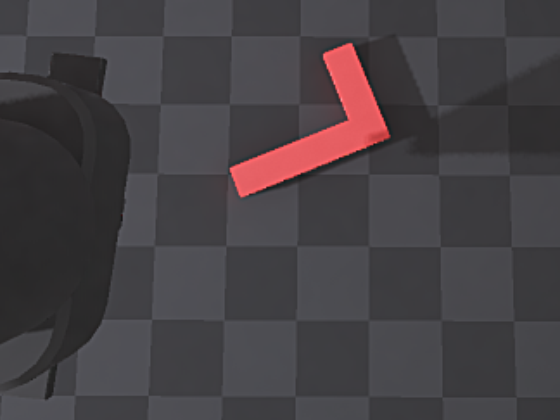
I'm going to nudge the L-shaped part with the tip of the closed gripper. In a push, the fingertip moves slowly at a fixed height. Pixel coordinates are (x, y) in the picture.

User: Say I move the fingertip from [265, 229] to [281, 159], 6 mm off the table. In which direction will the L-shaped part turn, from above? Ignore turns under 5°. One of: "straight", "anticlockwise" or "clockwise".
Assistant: clockwise
